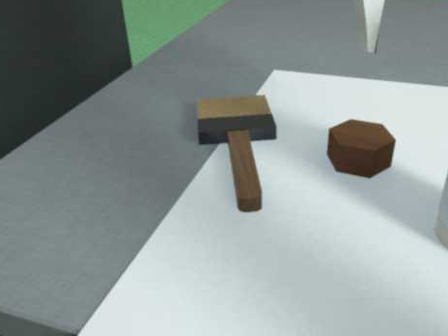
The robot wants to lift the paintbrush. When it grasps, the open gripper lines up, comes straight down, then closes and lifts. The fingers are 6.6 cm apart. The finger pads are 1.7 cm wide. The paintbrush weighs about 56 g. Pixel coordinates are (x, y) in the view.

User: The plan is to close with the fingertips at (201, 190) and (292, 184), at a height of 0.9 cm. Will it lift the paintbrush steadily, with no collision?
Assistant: Yes
